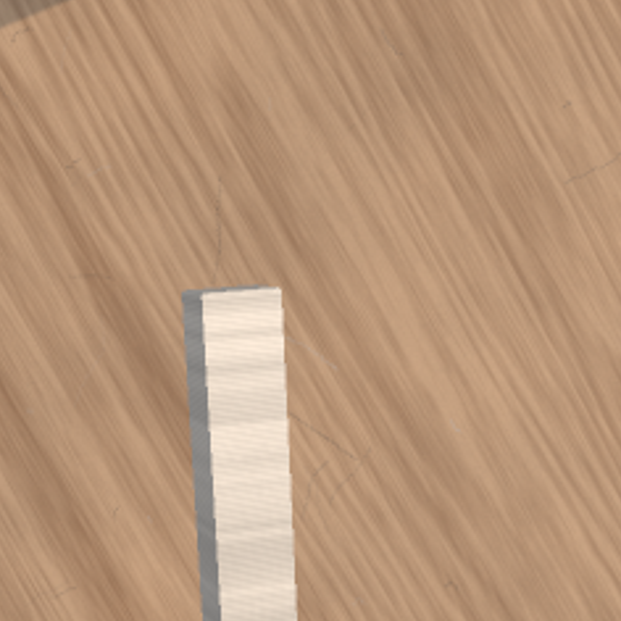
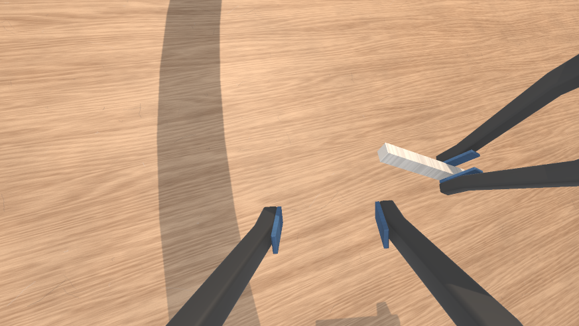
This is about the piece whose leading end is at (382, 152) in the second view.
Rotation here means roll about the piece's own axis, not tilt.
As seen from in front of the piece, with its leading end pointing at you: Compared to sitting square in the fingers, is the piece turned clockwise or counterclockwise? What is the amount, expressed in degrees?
Counterclockwise, 16°

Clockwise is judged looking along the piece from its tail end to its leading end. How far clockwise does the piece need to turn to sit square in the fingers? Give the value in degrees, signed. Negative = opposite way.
-16

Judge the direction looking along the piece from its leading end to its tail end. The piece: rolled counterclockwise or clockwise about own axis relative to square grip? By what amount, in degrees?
Counterclockwise, 16°

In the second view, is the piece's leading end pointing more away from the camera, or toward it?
Toward

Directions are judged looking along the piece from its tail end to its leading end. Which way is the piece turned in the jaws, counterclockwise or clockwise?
Clockwise
